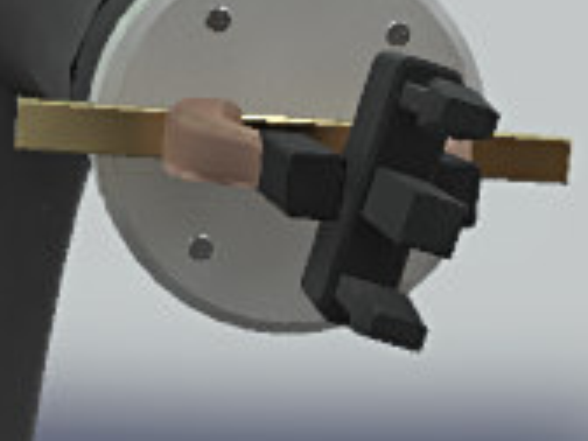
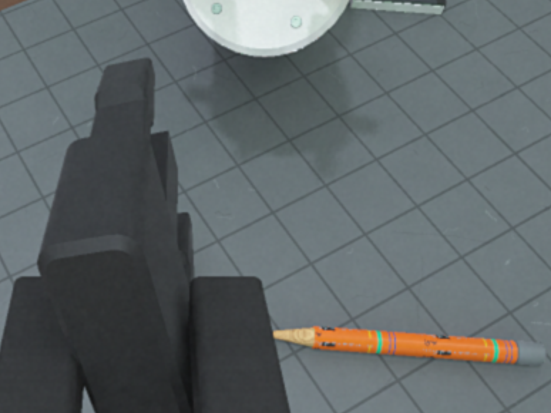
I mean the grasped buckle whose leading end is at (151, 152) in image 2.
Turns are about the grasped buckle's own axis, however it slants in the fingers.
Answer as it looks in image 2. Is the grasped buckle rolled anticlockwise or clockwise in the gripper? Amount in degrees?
Anticlockwise, 14°
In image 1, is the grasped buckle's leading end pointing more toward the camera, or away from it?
Toward
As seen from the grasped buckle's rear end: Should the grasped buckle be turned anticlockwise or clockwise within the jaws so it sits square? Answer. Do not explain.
Clockwise
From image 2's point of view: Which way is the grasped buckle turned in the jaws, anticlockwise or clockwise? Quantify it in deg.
Anticlockwise, 14°
